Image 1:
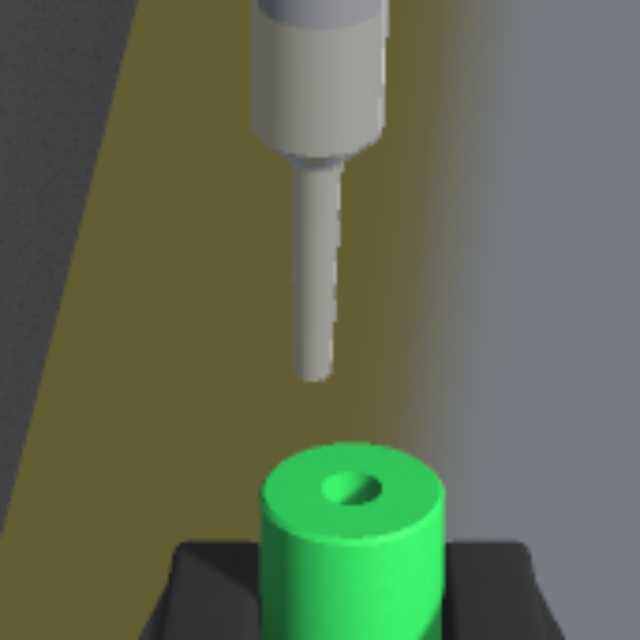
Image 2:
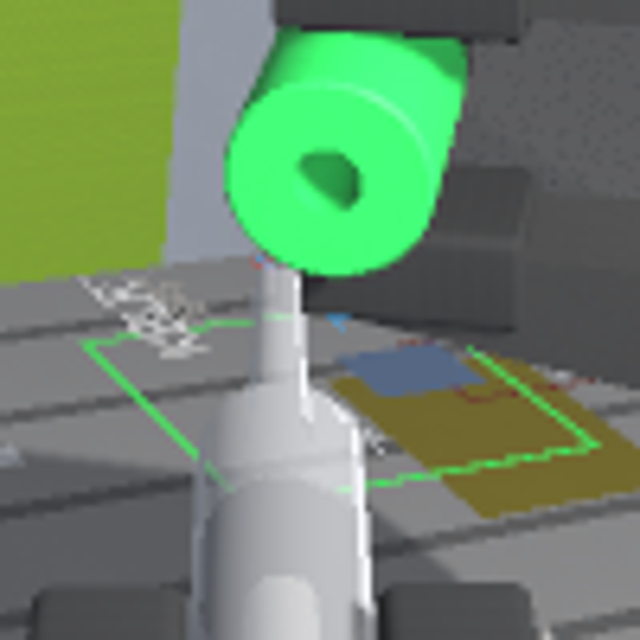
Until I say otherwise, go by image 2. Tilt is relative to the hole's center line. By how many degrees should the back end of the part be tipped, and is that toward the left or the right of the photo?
9°, toward the left.

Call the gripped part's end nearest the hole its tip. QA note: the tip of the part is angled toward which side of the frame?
Left

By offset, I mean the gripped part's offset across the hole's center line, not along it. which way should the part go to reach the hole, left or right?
right

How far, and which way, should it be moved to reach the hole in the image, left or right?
0.8 mm right

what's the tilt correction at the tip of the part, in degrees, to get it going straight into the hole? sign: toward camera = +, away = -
+5°

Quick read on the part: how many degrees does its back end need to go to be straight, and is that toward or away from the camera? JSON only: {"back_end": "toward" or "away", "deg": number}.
{"back_end": "away", "deg": 5}

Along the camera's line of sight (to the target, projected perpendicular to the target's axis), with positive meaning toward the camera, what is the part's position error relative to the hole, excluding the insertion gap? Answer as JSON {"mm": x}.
{"mm": -3.6}

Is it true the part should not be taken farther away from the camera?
Yes
